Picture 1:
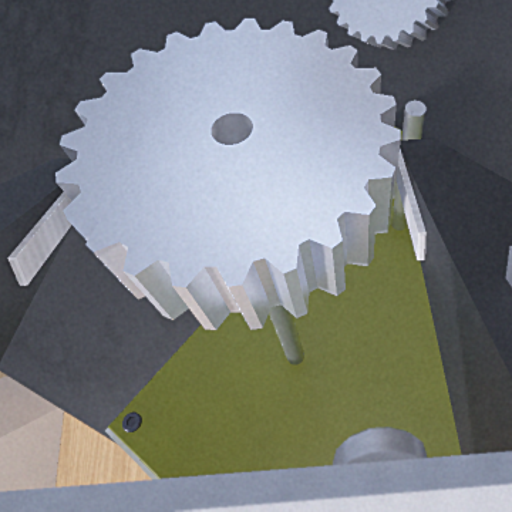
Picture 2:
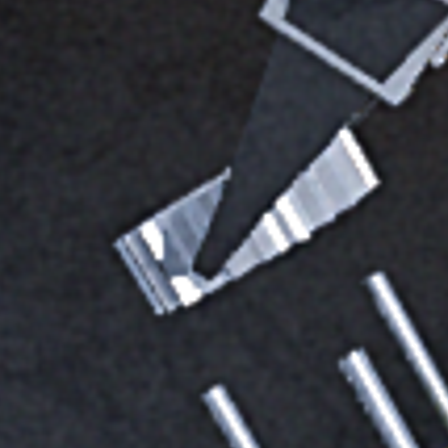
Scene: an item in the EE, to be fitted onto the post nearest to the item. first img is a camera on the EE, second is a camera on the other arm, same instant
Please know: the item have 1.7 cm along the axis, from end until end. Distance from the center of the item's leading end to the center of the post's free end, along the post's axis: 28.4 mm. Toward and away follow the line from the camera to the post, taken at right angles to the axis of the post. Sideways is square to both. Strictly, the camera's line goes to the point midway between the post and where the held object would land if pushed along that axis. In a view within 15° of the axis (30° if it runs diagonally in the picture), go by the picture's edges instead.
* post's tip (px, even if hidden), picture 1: [267, 274]
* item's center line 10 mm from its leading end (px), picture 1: [240, 155]
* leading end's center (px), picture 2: [264, 247]
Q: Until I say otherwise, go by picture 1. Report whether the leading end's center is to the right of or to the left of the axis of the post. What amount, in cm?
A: right, 0.21 cm
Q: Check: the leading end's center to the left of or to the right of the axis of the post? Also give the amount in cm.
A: right, 0.21 cm
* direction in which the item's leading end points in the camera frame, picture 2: [0.52, 0.84, 0.15]
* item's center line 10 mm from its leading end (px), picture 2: [239, 206]
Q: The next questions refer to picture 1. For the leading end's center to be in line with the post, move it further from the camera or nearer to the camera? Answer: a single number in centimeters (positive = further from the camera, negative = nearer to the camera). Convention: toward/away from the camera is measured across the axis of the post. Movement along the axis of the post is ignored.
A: -0.43
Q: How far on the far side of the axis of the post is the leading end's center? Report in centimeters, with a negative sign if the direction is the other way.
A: +0.43
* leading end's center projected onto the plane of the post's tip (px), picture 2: [330, 363]
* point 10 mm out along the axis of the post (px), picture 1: [261, 255]
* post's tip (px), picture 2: [349, 354]
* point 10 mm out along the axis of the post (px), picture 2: [326, 313]
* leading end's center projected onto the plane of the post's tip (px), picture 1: [271, 254]
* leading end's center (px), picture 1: [250, 187]
